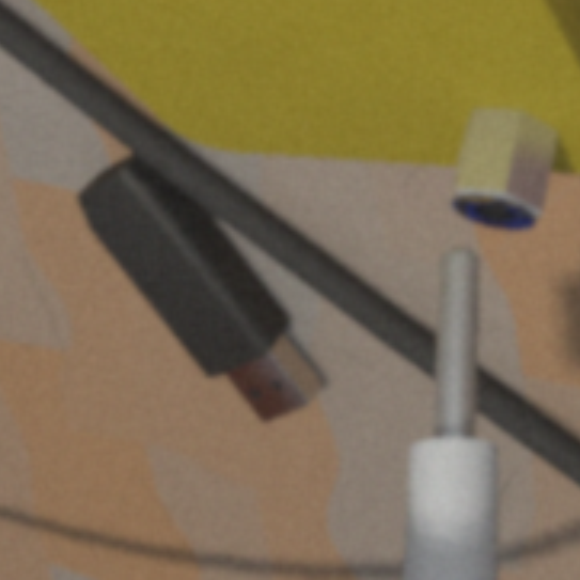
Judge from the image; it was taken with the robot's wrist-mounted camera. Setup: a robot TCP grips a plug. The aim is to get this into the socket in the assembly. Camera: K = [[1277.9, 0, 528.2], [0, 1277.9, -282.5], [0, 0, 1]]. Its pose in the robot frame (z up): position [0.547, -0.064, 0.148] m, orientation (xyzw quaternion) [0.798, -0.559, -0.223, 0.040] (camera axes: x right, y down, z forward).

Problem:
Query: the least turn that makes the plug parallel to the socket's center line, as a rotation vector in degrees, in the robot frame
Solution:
[-10, -2, -5]
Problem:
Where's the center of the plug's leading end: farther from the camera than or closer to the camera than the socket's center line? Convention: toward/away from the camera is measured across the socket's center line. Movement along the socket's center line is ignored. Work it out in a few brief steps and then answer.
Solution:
Tip at (460, 252), socket at (494, 212)
Gap along the axis ≈ 6.2 mm
Pushed straight in, it lands at (473, 193)
Its miss has a component of 13.6 px closer to the camera
Scale that way ≈ 3.36 px/mm
Offset = 13.6 / 3.36 = 4.0 mm
Final answer: closer
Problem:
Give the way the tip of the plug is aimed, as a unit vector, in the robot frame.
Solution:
[0.38, 0.41, -0.83]
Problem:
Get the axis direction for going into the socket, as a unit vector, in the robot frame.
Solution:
[0.44, 0.22, -0.87]
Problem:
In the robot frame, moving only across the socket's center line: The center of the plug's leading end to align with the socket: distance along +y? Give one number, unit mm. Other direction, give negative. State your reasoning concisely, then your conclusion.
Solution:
Move right ≈ 2.6 mm, along [0.10, -0.98, -0.20]
Move farther from the camera ≈ 4.0 mm, along [-0.89, -0.01, -0.45]
y: 2.6 × -0.98 + 4.0 × -0.01 = -2.6 mm
Final answer: -2.6
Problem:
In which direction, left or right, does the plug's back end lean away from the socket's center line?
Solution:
right
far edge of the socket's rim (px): (492, 220)
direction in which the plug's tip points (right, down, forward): [-0.01, -0.74, 0.67]
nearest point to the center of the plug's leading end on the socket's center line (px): (481, 270)
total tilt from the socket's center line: 11°
